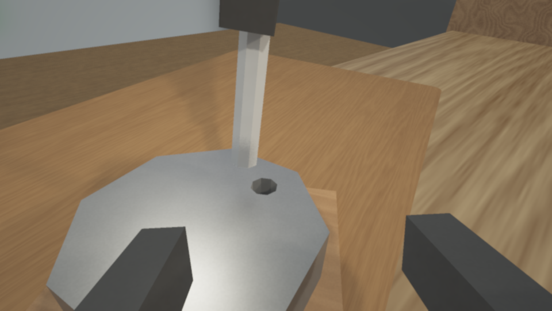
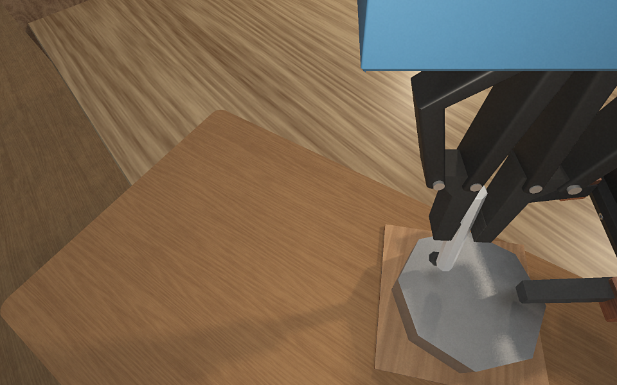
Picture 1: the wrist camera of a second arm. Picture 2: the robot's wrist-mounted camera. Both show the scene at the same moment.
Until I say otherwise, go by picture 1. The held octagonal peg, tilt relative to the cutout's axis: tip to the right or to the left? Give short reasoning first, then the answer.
Tip at [244, 162]
30 mm back along its center line: [250, 91]
If it were straight, that would be at [242, 94]
The difference has a component of 7.6 px to the right
At about 2.75 px/mm, that's 7.6 / 2.75 = 2.8 mm
Its rear end leans asin(2.8 / 30) = 5° that way, so its tip points to the left
So: left
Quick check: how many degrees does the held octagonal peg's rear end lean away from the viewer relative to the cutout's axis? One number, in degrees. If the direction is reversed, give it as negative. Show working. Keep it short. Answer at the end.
If it were straight, the held octagonal peg would be seen about 55° from end-on
It's seen about 62° from end-on
Its rear end leans 62 - 55 = 7° away from the viewer, so its tip points toward the viewer
So: 7
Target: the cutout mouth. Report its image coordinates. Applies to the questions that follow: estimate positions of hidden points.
[264, 186]
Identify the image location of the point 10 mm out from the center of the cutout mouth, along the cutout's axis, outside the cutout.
[264, 167]
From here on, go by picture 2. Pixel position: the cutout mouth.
[436, 258]
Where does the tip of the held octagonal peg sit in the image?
[444, 264]
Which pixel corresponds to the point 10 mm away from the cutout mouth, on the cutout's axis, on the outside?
[440, 254]
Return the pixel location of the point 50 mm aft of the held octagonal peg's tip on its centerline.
[459, 228]
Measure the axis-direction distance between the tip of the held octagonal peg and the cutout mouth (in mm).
12.5 mm
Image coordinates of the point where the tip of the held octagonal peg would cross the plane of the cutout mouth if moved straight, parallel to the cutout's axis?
[438, 269]
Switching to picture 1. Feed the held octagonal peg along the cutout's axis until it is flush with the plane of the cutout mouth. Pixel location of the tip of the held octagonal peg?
[244, 185]
